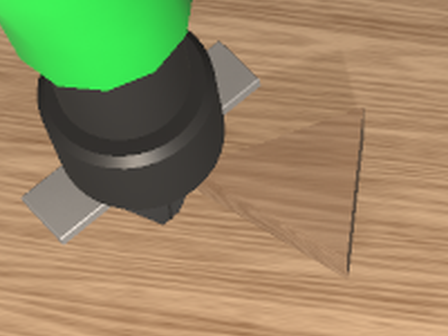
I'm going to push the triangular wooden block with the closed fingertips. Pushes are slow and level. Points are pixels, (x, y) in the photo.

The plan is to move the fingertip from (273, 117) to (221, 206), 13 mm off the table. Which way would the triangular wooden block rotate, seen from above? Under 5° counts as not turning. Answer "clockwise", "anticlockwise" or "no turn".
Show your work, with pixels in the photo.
In the photo, it goes mostly down.
The center of mass is at (302, 188).
The push's line passes left of the center of mass.
Pushing down, left of the center of mass, turns it counterclockwise.
Answer: anticlockwise
